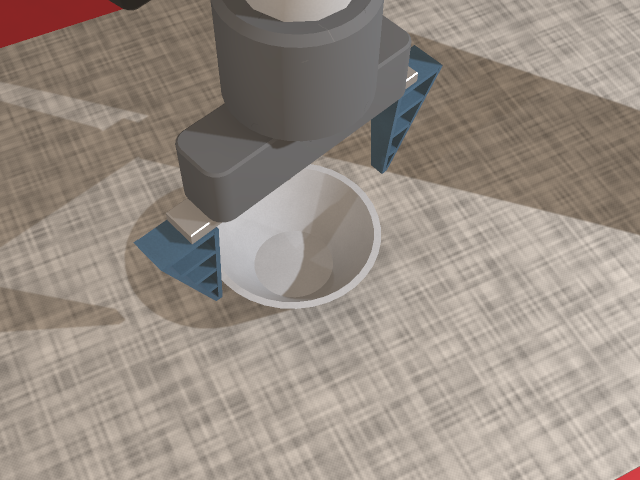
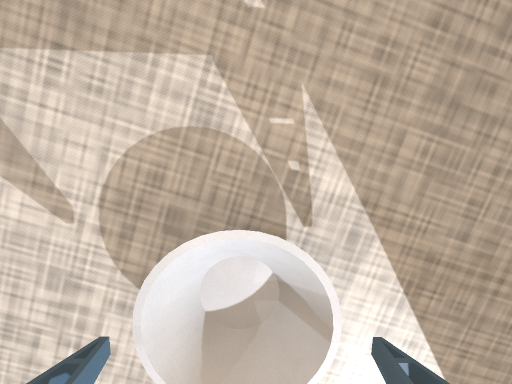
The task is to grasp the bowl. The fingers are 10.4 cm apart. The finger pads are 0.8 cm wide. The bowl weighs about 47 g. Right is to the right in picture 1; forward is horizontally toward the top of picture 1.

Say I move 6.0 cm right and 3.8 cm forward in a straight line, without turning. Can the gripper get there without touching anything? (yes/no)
yes
